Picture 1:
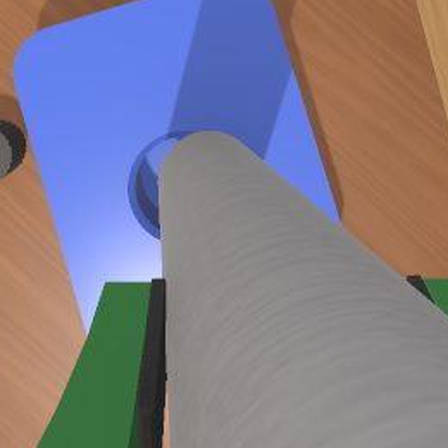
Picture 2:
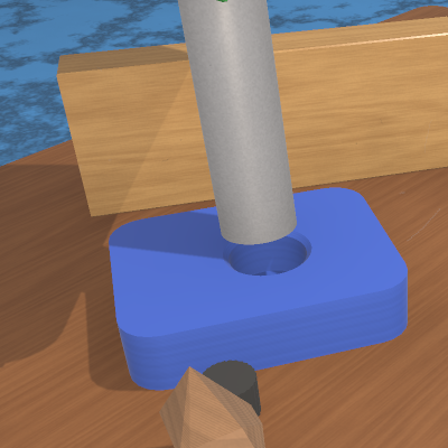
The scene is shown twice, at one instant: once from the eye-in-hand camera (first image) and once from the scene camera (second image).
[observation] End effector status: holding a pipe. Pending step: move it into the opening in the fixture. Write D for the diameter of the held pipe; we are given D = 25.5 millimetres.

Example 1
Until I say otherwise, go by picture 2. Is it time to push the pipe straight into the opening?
No. Tilt the pipe's rear end 2.2 degrees right and 5.3 degrees closer to the camera, pivoting on its tip. Shift the pipe 2 mm right and 7 mm closer to the camera. Then guide it straight in.
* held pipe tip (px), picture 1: x=209, y=182
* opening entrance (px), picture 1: x=184, y=188
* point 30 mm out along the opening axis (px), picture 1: x=180, y=226
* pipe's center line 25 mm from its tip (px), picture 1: x=220, y=206
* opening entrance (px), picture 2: x=267, y=250
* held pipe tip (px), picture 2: x=259, y=227
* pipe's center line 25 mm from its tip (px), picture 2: x=247, y=157
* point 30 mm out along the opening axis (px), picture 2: x=258, y=170
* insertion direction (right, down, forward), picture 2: [0.02, 0.83, 0.56]
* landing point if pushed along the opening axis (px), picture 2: x=260, y=241
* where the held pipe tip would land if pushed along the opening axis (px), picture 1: x=208, y=176
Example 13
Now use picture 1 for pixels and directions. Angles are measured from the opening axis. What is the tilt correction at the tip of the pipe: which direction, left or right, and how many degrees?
Right, 4.8°
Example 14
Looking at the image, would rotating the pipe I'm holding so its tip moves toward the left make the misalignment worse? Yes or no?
Yes
